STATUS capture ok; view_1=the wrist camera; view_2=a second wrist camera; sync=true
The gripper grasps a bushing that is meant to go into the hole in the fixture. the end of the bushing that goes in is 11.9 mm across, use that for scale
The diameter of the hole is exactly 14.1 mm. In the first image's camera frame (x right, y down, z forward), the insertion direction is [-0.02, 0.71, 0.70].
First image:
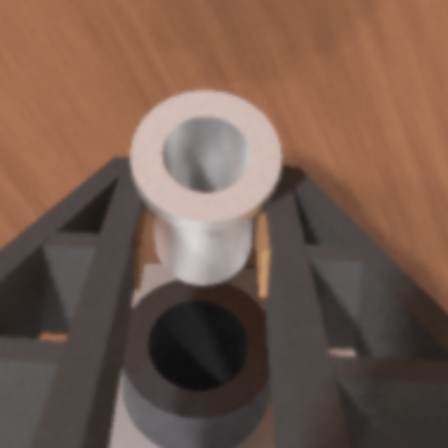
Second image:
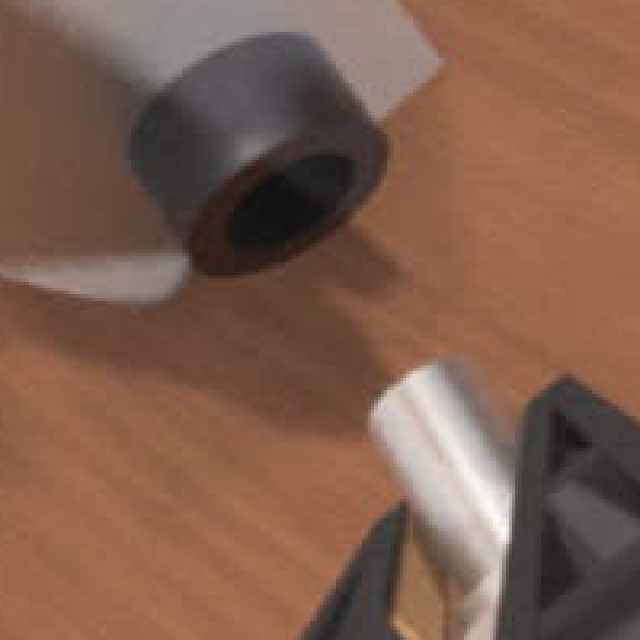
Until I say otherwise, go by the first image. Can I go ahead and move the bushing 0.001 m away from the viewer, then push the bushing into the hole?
No. That move goes the wrong way. Tilt the bushing's back end 10.3° away from the viewer, pivoting on its tip. Move the bushing 0.001 m toward the viewer. Then push it straight in.
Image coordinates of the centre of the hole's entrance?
(198, 344)
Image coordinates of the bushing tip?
(203, 239)
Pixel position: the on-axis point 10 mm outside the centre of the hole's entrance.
(200, 305)
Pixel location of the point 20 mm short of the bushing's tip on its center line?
(205, 160)
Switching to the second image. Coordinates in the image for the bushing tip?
(427, 400)
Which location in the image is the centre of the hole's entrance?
(290, 202)
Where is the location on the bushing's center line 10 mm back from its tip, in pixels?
(482, 490)
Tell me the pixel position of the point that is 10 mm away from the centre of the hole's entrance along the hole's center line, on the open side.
(345, 285)
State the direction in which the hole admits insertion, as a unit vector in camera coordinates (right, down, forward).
[-0.54, -0.77, 0.33]
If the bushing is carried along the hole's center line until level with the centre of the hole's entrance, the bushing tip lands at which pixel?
(297, 205)
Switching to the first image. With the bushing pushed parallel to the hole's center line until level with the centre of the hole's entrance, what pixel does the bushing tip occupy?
(198, 336)
